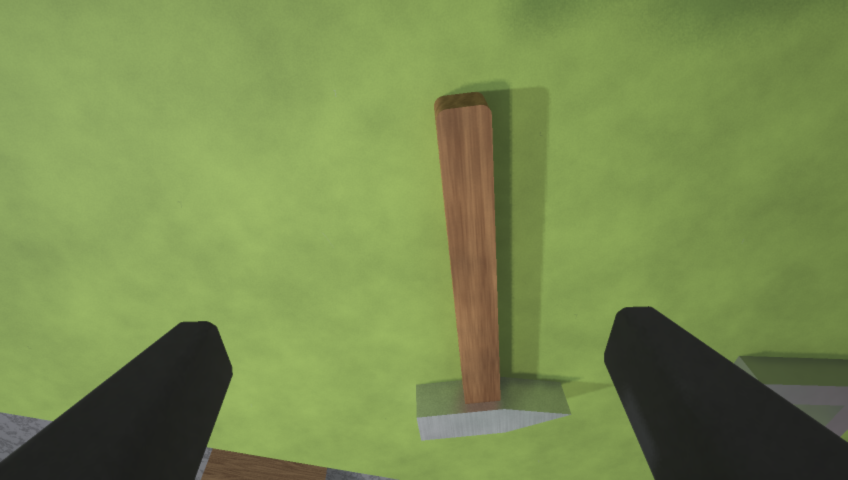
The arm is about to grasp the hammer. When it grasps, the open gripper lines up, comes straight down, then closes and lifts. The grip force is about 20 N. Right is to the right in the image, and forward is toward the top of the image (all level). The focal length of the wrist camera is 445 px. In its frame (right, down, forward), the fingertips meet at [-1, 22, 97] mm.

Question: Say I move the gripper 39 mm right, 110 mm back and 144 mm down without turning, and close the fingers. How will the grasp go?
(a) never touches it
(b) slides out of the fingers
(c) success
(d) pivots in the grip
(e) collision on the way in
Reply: a
